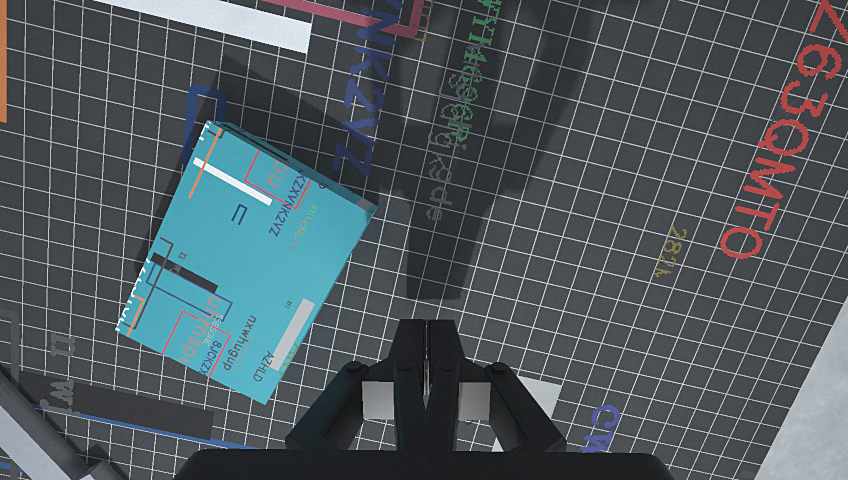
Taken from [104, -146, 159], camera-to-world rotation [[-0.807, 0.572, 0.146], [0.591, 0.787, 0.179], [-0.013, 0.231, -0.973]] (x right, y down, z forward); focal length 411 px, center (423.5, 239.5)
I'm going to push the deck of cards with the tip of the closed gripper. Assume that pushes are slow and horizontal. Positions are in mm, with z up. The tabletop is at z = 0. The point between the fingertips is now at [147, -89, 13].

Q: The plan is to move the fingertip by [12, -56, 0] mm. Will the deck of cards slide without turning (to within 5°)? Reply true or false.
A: false
